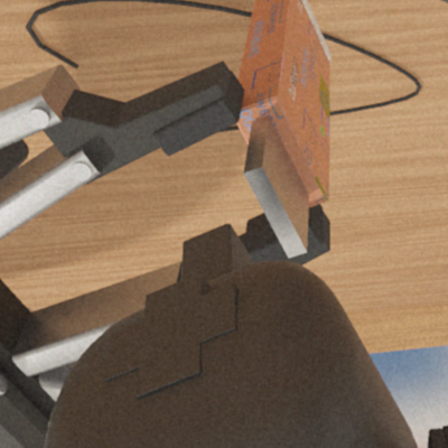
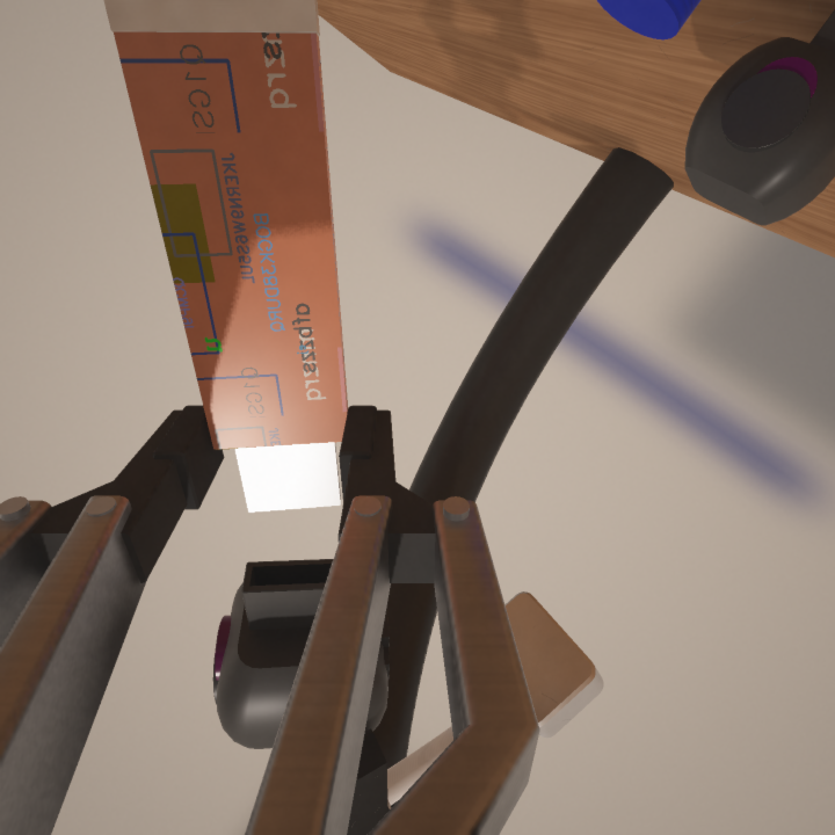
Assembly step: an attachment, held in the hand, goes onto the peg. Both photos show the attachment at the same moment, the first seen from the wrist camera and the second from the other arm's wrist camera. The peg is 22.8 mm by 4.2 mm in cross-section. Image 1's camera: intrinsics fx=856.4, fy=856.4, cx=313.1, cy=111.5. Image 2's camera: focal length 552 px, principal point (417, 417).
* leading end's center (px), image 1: (239, 285)
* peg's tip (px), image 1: (275, 213)
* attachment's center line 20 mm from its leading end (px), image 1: (243, 363)
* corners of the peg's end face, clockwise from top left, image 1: (243, 173), (262, 166), (306, 252), (288, 258)
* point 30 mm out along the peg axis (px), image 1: (266, 313)
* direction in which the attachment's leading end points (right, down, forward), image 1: [-0.11, -0.48, 0.87]
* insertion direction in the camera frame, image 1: [0.02, -0.47, 0.88]
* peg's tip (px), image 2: (295, 503)
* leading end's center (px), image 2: (299, 574)
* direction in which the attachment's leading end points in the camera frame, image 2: [0.07, -0.79, -0.61]
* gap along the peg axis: 0.0186 m
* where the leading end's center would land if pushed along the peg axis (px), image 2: (290, 521)
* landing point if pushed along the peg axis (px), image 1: (247, 226)
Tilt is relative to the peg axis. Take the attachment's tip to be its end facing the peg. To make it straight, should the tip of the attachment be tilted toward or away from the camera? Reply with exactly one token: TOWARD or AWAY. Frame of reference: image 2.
AWAY
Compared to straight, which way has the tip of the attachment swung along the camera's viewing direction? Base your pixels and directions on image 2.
Toward the camera
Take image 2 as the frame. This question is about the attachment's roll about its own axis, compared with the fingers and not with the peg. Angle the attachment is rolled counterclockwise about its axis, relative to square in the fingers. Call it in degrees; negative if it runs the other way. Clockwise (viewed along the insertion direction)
+23
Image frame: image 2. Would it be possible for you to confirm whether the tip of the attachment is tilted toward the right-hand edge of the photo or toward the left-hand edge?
It is tilted toward the right-hand edge.
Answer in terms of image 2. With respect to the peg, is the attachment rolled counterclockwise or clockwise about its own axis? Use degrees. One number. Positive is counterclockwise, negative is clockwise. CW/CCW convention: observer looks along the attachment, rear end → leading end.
+1
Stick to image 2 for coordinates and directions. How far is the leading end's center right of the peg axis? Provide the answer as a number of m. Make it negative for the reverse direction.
-0.0019
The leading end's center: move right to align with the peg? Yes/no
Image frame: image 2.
yes
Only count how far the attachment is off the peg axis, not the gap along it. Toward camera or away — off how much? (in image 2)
6.5 mm toward the camera.
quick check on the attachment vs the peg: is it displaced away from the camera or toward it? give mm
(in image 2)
toward the camera, 6.5 mm
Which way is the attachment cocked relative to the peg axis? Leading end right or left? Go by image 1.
left
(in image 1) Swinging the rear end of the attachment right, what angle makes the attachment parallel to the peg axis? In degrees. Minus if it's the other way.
-7
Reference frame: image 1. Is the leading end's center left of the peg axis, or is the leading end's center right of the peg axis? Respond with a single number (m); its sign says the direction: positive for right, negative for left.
-0.0054
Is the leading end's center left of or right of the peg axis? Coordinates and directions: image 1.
left
